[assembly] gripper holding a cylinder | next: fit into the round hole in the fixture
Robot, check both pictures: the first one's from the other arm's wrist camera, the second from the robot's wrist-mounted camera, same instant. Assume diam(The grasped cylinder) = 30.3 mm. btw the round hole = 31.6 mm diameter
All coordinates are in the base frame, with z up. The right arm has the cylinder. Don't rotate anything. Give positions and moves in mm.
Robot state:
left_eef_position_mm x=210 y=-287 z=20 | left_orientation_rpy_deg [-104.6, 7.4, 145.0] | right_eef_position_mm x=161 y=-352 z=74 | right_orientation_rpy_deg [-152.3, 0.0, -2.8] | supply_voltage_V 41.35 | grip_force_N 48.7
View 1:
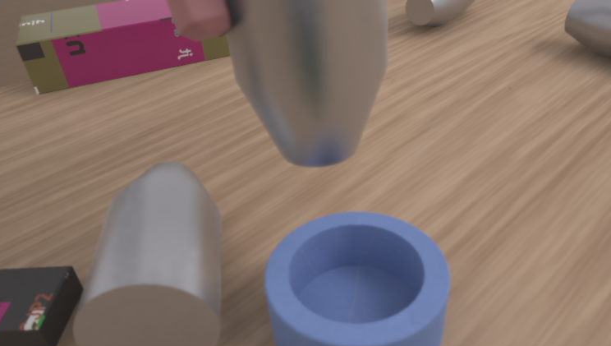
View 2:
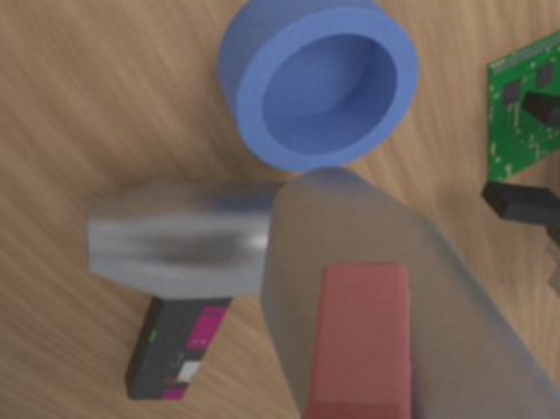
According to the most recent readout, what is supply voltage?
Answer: 41.35 V
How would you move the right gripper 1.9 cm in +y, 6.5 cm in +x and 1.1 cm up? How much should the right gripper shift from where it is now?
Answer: x=65 y=19 z=11
